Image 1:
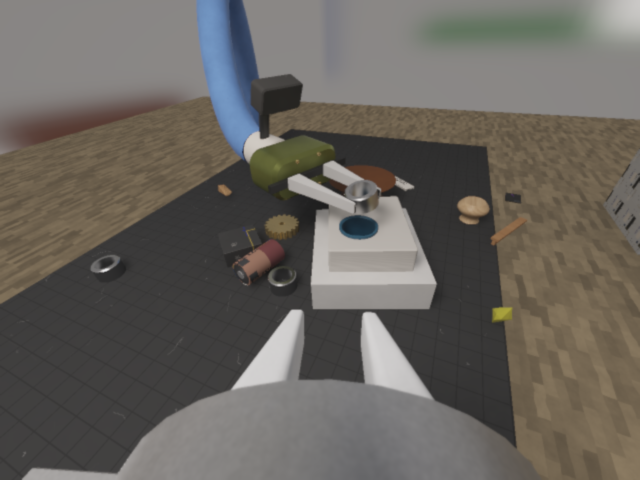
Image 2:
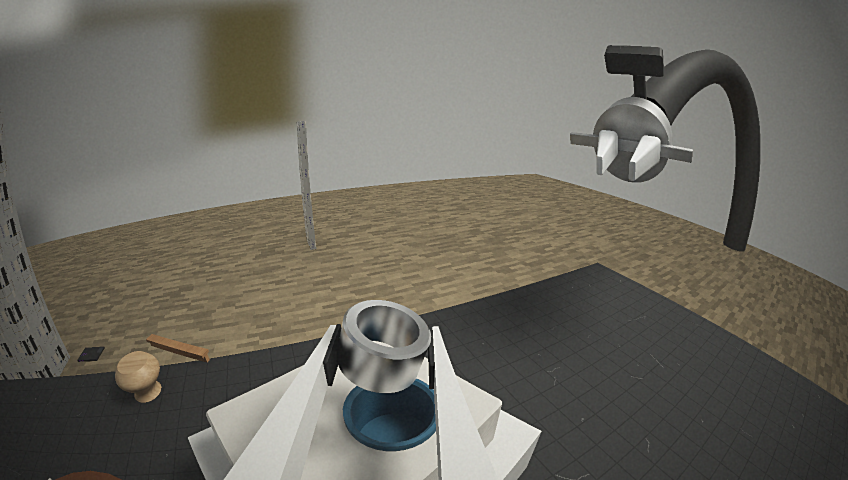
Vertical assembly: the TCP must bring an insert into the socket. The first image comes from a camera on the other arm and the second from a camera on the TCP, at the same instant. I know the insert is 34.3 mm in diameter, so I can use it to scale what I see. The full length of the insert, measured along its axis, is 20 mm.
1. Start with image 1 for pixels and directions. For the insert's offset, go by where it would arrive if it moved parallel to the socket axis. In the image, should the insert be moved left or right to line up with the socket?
Left
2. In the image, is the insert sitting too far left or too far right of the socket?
Right
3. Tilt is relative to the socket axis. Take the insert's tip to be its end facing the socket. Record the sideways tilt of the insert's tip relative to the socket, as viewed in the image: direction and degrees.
Right, 12°
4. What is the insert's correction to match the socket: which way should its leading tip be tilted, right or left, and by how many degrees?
Left, 12 degrees
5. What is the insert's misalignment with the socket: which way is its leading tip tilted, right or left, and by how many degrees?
Right, 12 degrees
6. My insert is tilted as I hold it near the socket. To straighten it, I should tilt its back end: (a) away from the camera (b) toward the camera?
a
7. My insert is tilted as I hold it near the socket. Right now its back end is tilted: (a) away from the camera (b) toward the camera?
b
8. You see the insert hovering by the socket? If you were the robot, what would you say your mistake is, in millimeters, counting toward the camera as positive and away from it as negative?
-2.8 mm
